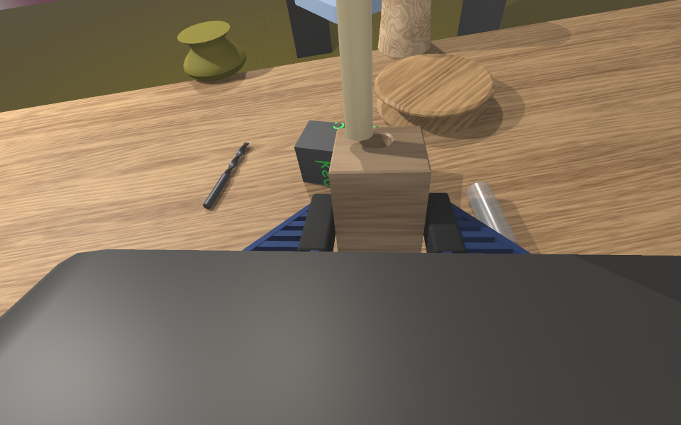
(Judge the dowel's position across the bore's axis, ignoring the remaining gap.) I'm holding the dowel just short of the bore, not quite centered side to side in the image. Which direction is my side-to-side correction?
Rightward.
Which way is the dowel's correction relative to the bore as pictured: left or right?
Right
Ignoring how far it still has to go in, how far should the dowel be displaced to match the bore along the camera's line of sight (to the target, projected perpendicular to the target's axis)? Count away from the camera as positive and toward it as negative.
+2.9 mm
